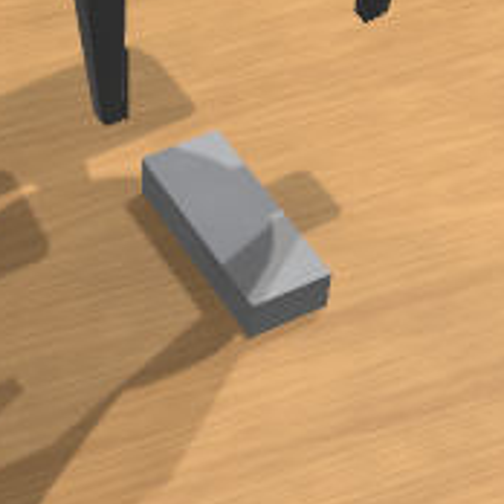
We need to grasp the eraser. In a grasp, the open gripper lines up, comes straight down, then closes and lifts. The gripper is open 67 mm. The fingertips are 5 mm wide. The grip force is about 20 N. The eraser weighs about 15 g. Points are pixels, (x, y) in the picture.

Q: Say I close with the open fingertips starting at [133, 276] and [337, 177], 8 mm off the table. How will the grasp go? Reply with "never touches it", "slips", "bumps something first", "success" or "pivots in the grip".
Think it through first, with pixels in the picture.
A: Way in: clear.
The fingers overlap it by 5 mm from their tips.
Width at the pads: 23 mm
Once gripped, the pads press on it head-on.
Weight: about 15 g
Center of mass: [233, 231], 0 mm horizontally from the middle of where it's gripped
The pads can hold that.
Answer: success
